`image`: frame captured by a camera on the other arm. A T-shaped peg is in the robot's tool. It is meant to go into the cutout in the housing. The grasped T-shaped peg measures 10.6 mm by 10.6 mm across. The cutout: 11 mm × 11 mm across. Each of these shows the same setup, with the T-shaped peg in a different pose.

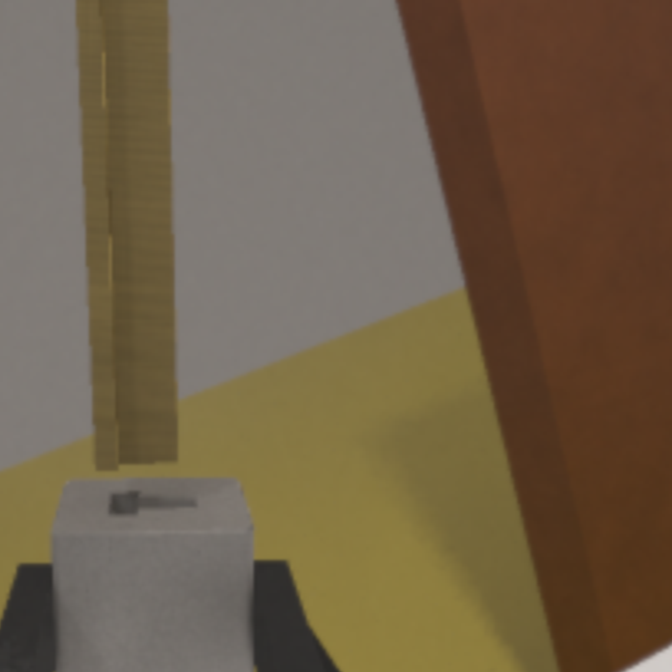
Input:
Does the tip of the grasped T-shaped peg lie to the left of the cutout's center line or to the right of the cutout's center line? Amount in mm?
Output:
left, 1.8 mm

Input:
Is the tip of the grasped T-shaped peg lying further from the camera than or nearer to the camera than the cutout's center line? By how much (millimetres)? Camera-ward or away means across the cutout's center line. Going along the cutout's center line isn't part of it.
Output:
further, 1.3 mm

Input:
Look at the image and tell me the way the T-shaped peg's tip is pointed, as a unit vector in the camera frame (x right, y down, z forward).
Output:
[0.02, 0.97, 0.23]

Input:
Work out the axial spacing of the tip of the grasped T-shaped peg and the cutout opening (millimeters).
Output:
5.6 mm

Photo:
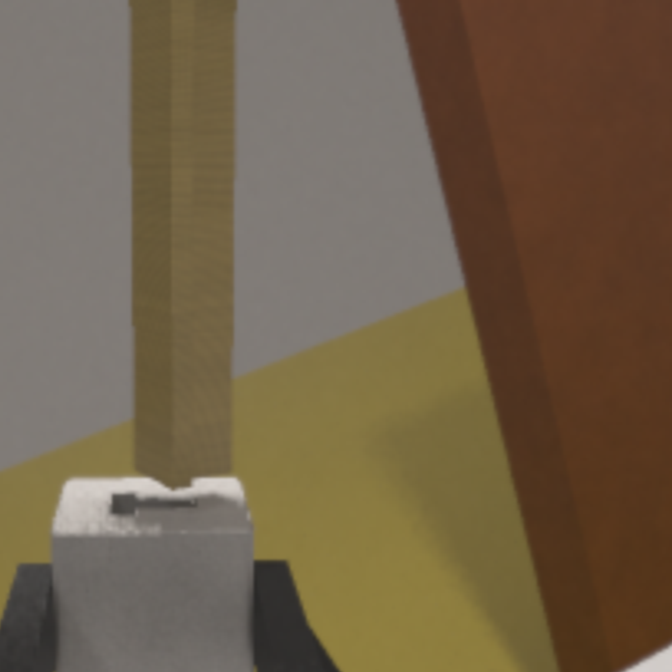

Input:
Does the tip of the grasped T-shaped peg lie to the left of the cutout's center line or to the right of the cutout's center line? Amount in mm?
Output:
right, 4.7 mm

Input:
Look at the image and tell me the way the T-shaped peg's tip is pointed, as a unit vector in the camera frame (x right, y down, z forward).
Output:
[0.00, 0.98, 0.21]

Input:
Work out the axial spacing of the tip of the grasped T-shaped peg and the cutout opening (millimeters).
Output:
3.8 mm

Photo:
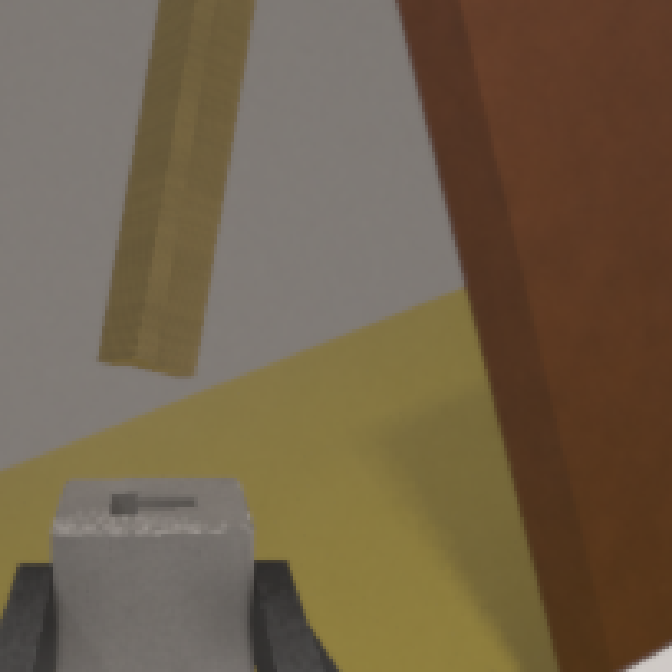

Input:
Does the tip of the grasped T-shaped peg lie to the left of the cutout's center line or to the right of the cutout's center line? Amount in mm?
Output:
0.0 mm

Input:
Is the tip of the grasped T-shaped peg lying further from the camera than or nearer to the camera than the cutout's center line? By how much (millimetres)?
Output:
0.0 mm

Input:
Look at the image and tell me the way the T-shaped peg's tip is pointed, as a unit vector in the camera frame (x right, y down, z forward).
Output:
[-0.16, 0.98, -0.11]

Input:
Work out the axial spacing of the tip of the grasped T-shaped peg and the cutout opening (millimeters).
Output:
17.9 mm

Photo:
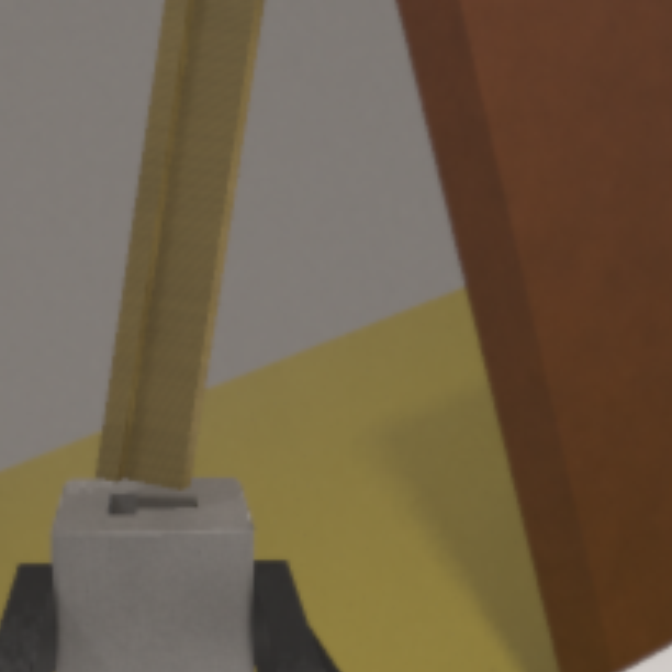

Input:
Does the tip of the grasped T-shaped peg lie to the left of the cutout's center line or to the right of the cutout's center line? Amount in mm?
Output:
left, 0.7 mm

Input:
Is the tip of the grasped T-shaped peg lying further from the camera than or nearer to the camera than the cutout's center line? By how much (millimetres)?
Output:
nearer, 2.2 mm

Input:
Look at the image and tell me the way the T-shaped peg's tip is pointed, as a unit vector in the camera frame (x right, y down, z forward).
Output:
[-0.15, 0.98, 0.09]

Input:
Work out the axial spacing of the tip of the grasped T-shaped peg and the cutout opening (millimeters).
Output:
3.6 mm

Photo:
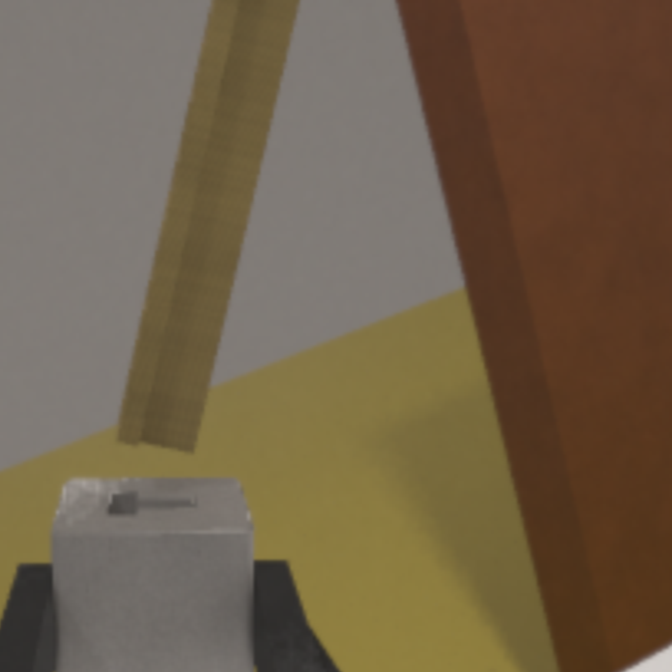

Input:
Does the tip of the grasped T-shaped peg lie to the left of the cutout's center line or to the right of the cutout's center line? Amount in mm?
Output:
right, 0.3 mm

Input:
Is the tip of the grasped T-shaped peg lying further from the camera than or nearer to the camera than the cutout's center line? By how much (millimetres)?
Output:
further, 5.0 mm

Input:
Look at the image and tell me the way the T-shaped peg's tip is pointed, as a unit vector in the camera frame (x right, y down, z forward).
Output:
[-0.22, 0.96, 0.15]

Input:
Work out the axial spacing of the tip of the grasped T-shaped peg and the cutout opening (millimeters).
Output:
6.9 mm

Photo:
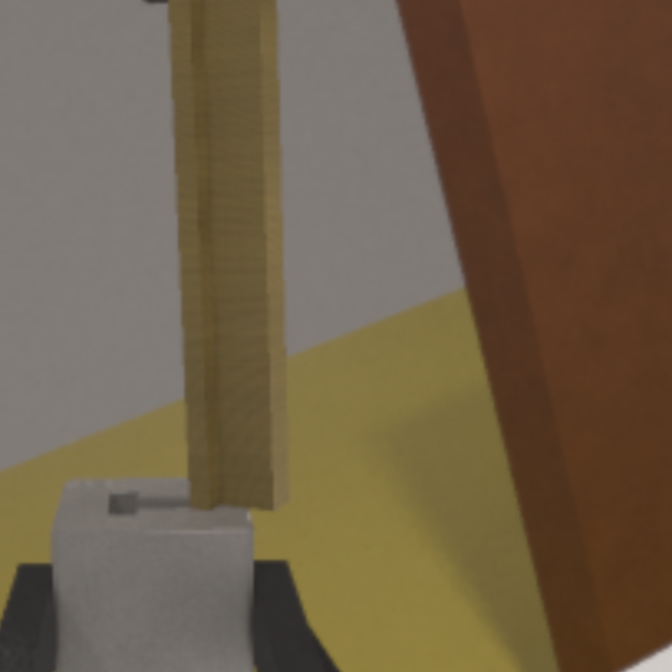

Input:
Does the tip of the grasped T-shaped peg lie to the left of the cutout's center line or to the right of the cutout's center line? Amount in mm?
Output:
right, 12.1 mm

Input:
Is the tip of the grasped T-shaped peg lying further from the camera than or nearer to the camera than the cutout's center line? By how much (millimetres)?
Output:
nearer, 1.5 mm

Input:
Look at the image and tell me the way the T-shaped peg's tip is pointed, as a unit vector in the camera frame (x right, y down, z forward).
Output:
[0.04, 0.98, 0.19]

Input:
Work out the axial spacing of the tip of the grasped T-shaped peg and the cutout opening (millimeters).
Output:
0.4 mm

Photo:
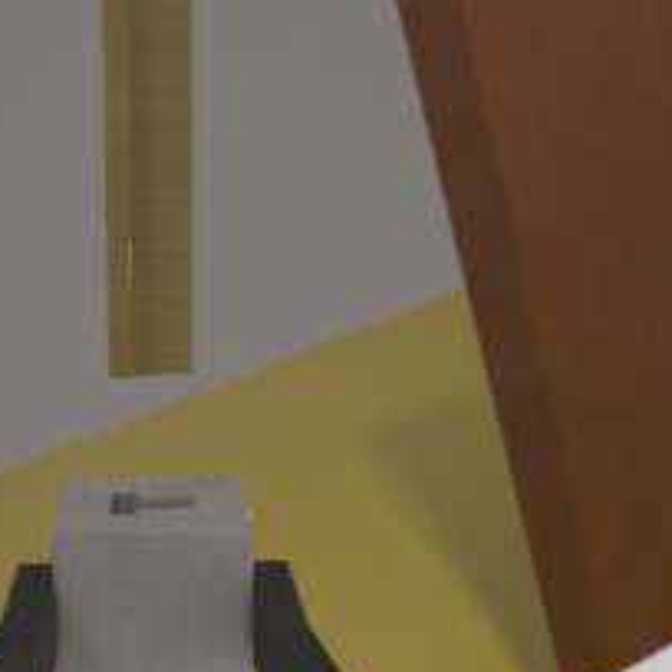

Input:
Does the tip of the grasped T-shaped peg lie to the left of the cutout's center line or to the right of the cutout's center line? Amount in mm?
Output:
0.0 mm

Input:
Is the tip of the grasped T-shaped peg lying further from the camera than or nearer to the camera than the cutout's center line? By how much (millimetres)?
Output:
0.0 mm

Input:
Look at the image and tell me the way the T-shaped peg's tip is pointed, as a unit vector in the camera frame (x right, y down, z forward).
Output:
[0.00, 0.98, 0.19]

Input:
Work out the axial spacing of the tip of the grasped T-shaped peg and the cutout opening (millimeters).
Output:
17.4 mm

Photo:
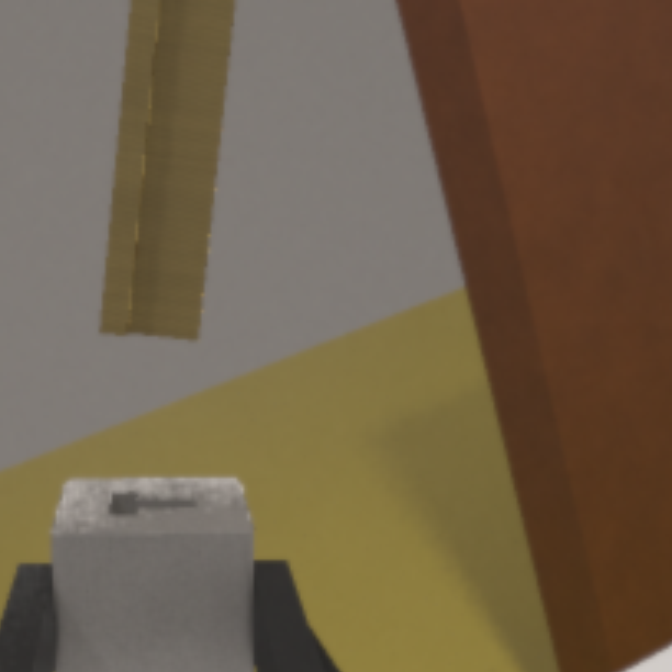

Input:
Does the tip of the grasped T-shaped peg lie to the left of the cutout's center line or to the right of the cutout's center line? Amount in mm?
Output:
right, 0.1 mm

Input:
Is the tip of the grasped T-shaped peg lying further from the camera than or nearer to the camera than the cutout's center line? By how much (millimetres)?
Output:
nearer, 18.0 mm

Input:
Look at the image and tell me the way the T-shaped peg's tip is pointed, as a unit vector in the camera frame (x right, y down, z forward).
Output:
[-0.11, 0.98, 0.16]

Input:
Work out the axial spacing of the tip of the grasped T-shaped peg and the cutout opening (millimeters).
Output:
24.7 mm
